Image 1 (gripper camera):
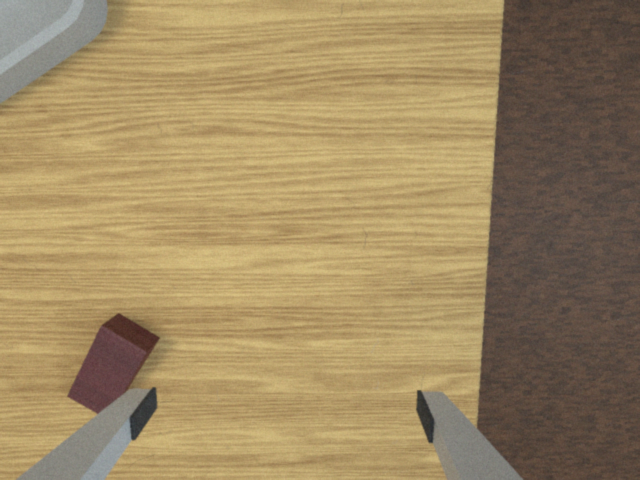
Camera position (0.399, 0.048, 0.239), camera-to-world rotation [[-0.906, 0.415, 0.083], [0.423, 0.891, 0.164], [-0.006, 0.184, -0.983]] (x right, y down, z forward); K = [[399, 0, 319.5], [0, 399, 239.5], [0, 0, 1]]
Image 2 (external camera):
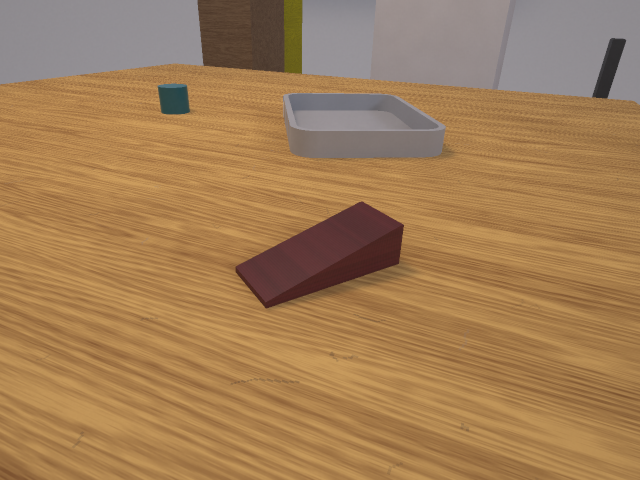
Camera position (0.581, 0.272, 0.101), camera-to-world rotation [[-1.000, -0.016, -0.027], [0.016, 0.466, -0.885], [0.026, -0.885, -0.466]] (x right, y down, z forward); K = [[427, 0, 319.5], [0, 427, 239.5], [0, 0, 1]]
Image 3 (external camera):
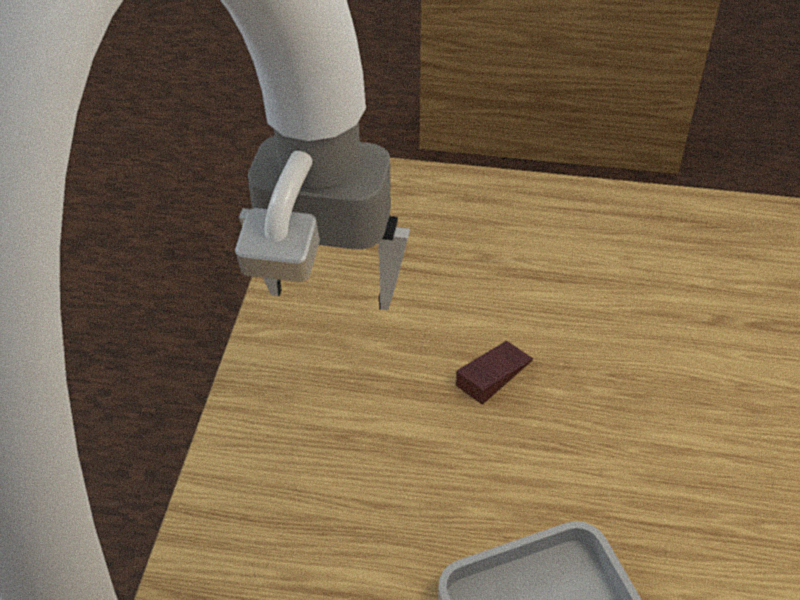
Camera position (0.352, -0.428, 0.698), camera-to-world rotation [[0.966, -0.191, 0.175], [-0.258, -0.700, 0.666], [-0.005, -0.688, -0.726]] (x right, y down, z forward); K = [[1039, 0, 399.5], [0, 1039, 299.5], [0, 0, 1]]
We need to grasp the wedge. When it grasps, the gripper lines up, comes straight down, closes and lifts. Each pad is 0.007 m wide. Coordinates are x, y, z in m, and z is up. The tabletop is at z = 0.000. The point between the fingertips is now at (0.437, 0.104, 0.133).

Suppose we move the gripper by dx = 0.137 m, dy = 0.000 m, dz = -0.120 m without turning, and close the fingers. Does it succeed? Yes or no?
No

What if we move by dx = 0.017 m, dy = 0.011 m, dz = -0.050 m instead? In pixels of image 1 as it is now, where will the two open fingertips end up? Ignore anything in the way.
(183, 367) and (362, 369)

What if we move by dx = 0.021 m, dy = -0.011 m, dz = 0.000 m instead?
(76, 392) and (335, 394)

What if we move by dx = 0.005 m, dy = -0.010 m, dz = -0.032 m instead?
(169, 330) and (374, 332)

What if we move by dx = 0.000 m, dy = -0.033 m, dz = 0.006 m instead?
(86, 308) and (374, 311)

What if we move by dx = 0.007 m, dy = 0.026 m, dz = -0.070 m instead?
(231, 363) and (390, 364)

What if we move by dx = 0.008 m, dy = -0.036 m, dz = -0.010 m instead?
(89, 289) and (338, 291)

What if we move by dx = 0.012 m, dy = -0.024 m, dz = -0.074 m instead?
(174, 275) and (336, 276)
